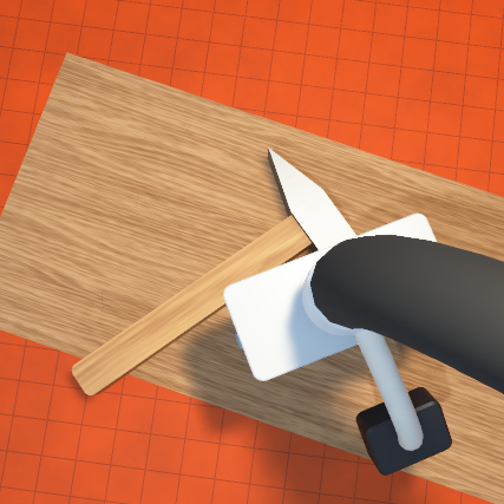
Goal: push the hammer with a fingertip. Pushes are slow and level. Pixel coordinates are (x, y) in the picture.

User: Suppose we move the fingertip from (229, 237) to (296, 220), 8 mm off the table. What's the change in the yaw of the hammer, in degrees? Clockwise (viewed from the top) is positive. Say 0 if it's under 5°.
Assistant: 0
